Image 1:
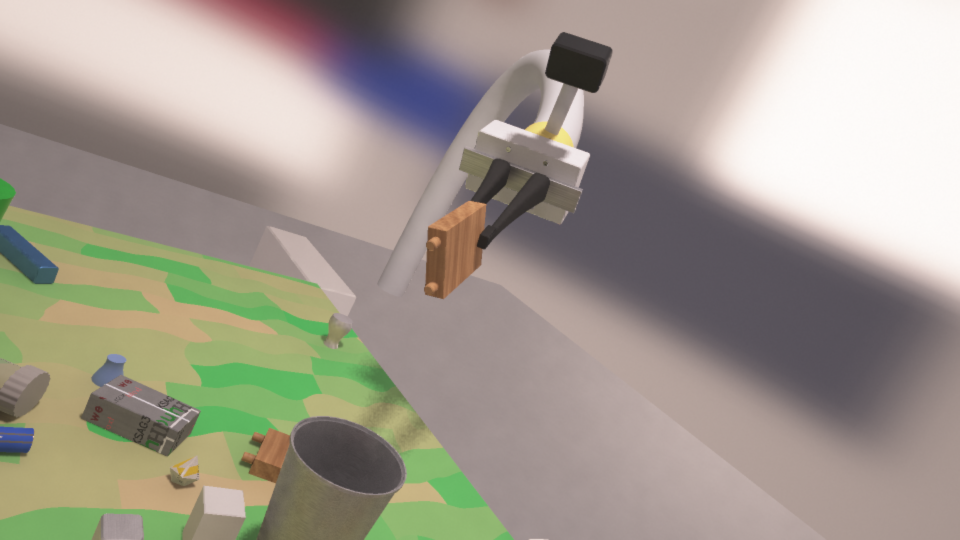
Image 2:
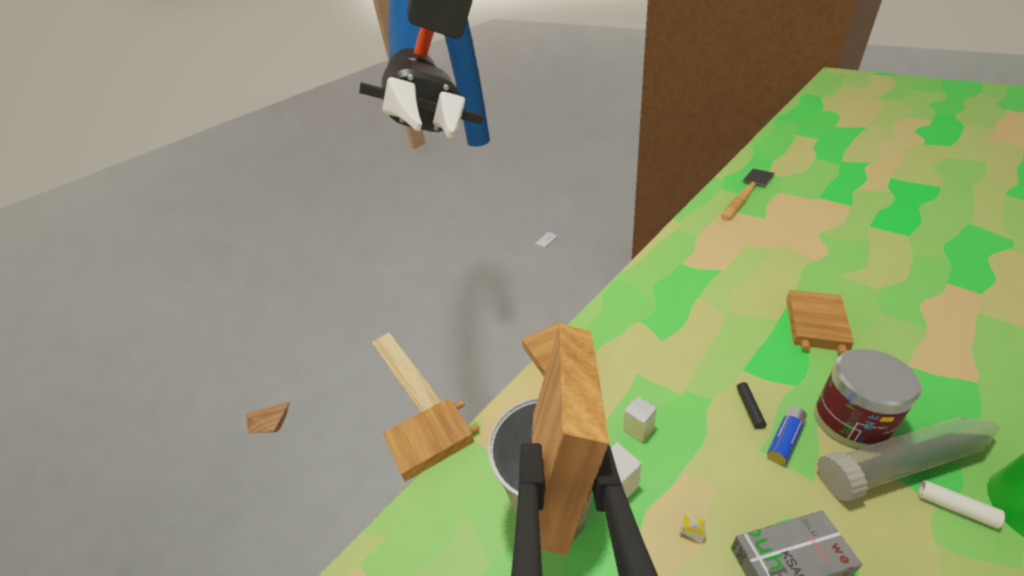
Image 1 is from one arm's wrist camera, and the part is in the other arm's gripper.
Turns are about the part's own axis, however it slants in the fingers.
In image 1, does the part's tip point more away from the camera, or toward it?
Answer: Toward
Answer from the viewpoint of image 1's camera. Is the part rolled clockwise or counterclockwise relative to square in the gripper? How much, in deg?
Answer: 12° counterclockwise
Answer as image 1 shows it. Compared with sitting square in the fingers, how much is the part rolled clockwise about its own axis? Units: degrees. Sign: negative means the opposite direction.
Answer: -12
